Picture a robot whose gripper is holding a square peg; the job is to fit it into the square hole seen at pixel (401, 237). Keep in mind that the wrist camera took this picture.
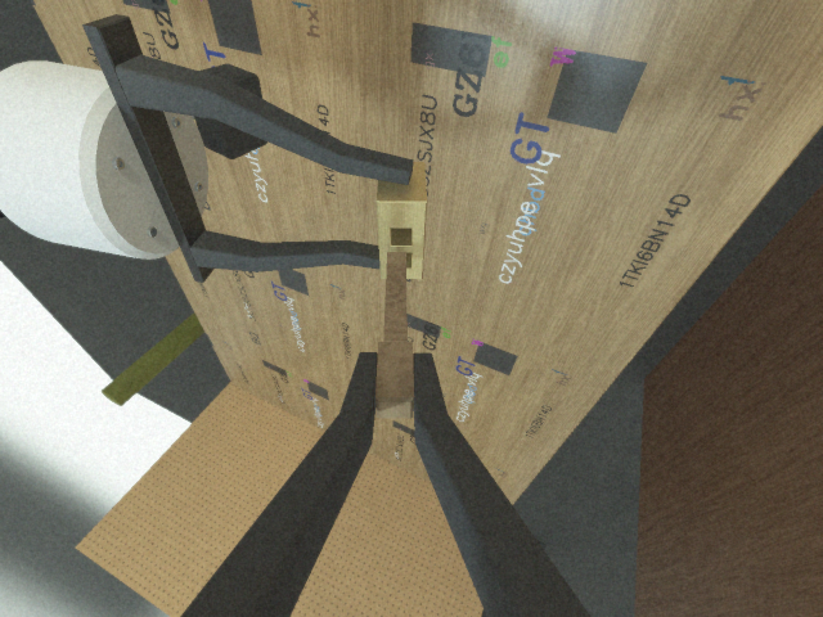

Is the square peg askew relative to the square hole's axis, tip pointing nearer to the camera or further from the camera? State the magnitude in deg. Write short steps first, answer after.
If it were straight, the square peg would be seen about 40° from end-on
It's seen about 37° from end-on
Its back end leans 40 - 37 = 3° nearer to the camera, so its tip points further from the camera
Answer: 3° further
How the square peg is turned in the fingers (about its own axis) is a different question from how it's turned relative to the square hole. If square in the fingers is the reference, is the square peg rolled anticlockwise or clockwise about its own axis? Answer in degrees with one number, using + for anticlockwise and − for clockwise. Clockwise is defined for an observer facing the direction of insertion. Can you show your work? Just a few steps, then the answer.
Across its tip, its midline runs from x=387, y=258 to x=405, y=259
Square in the fingers, that would run from x=387, y=258 to x=405, y=259
So it's rolled about 0°
Answer: 0
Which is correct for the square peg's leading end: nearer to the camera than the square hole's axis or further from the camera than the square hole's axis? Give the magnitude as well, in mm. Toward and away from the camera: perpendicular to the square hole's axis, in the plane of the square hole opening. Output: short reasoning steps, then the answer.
Tip at x=396, y=259, square hole at x=401, y=237
Gap along the axis ≈ 5.3 mm
Pushed straight in, it lands at x=396, y=251
Its miss has a component of 13.6 px further from the camera
Scale that way ≈ 1.85 px/mm
Offset = 13.6 / 1.85 = 7.4 mm
Answer: 7.4 mm further
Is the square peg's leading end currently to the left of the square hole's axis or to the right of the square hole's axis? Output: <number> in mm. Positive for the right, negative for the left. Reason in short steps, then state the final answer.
Tip at x=396, y=259, square hole at x=401, y=237
Gap along the axis ≈ 5.3 mm
Pushed straight in, it lands at x=396, y=251
Its miss has a component of 4.6 px to the left
Scale that way ≈ 2.32 px/mm
Offset = 4.6 / 2.32 = 2.0 mm
Answer: -2.0
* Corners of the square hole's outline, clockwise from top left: x=390, y=228, x=412, y=228, x=412, y=246, x=391, y=245
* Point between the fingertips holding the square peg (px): x=395, y=367
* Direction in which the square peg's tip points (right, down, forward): [-0.02, -0.70, 0.72]
